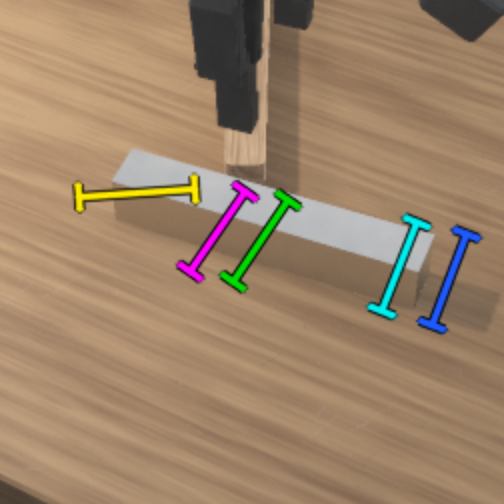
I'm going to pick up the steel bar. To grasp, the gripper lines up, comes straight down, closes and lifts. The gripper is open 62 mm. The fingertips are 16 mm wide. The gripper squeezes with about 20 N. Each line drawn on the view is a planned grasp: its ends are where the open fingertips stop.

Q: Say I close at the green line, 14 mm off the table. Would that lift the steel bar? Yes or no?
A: Yes
